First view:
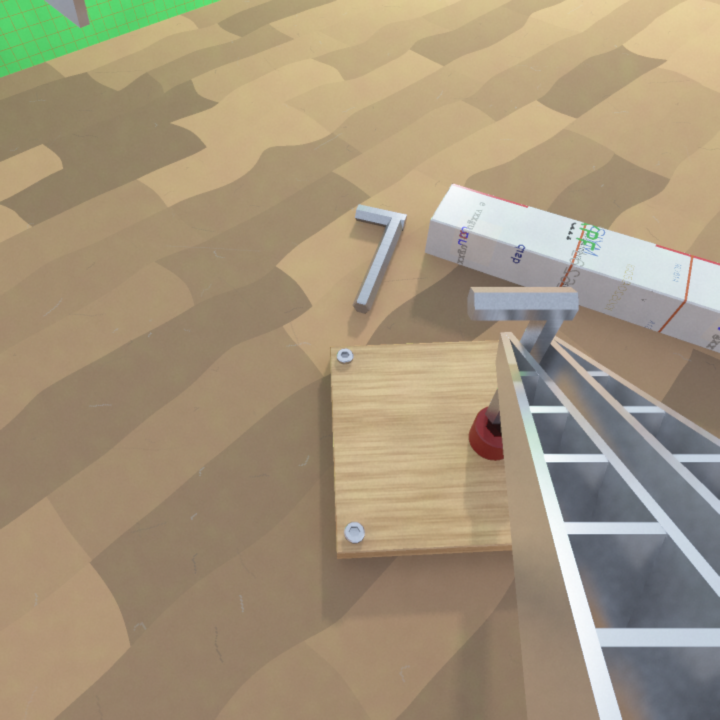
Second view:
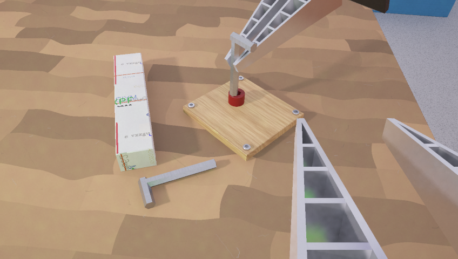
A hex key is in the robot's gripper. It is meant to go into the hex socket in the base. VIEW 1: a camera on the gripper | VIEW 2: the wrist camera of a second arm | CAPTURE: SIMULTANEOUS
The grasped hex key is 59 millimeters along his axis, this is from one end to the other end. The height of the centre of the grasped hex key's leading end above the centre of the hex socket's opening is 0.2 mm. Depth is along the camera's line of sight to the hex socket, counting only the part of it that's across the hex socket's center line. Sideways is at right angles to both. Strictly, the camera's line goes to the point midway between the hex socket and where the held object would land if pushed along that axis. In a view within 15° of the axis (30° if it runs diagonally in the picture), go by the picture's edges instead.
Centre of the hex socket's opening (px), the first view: (498, 425)
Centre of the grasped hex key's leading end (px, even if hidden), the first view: (496, 414)
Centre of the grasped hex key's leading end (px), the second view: (233, 94)
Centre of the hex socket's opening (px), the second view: (236, 92)
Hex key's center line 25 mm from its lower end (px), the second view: (234, 70)
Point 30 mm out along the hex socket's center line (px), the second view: (238, 64)
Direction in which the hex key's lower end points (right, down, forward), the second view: [-0.03, 0.72, 0.69]
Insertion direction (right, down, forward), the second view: [-0.03, 0.72, 0.69]
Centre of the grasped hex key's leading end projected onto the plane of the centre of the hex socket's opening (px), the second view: (233, 94)
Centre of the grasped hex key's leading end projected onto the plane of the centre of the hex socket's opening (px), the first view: (496, 415)
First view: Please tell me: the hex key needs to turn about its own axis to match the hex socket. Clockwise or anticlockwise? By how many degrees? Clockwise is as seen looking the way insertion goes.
3 degrees anticlockwise
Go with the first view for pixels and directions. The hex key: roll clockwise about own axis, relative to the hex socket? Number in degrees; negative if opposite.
3
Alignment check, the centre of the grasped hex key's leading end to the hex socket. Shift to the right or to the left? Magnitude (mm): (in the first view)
2.2 mm right
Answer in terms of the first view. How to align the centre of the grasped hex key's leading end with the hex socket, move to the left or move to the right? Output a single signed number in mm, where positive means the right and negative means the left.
2.2
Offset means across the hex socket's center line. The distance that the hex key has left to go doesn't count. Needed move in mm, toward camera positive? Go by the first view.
3.1 mm
